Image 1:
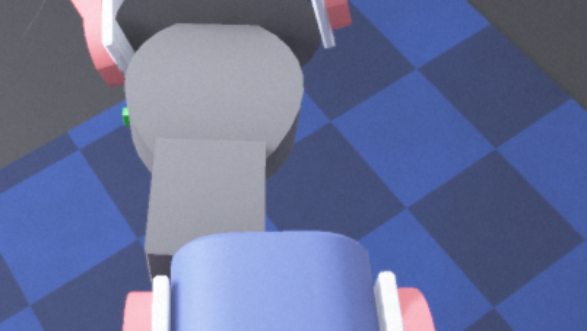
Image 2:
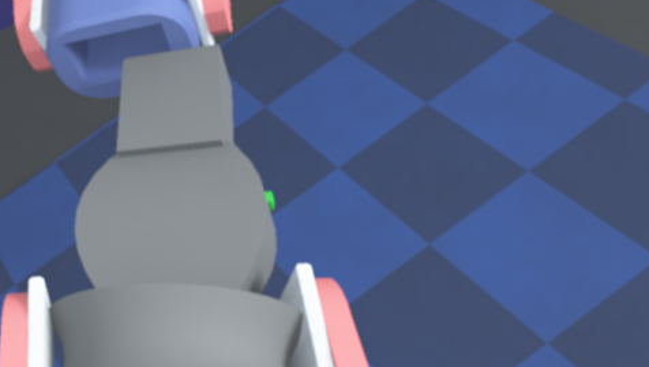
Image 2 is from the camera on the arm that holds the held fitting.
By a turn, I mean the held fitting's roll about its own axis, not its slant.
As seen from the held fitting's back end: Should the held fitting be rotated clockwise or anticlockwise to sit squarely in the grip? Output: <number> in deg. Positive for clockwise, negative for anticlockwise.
16.7
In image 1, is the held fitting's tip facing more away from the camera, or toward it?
Toward
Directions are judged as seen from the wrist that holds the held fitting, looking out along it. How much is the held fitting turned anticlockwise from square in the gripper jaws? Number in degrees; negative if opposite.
16.7
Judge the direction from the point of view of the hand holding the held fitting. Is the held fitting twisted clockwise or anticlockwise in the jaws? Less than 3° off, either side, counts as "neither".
Anticlockwise
